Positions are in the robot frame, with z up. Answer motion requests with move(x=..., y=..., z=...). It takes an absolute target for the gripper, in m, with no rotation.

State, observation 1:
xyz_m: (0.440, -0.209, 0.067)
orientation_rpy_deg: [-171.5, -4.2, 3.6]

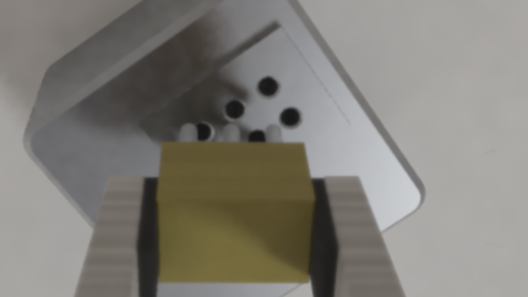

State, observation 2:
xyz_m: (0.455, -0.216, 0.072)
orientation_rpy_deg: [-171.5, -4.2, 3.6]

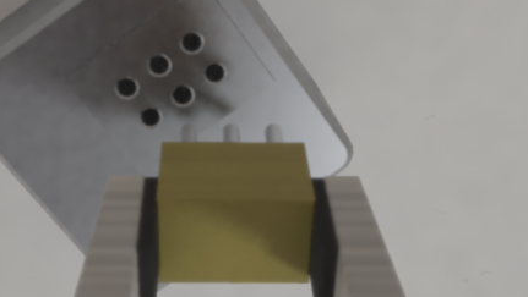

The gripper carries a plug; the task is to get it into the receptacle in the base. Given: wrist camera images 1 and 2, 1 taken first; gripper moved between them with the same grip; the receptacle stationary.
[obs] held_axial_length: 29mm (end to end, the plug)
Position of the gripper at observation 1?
(0.440, -0.209, 0.067)
